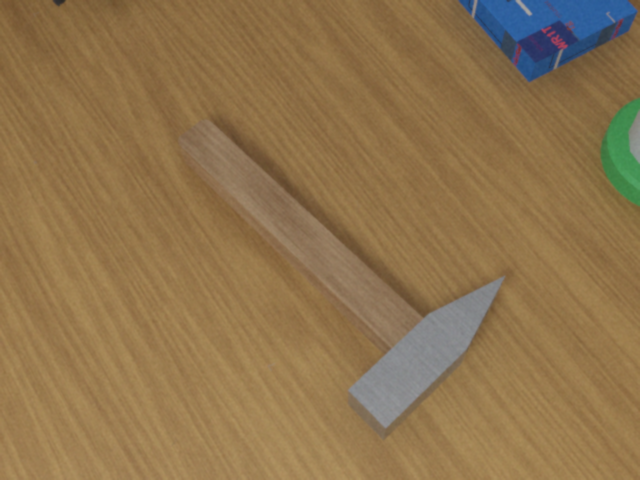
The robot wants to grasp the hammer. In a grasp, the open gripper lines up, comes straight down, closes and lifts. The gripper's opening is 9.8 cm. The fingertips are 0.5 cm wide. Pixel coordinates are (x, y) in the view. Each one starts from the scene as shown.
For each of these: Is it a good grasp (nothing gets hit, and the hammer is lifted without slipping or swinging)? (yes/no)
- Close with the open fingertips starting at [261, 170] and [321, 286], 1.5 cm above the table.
no
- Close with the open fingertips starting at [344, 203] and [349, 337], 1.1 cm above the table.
no
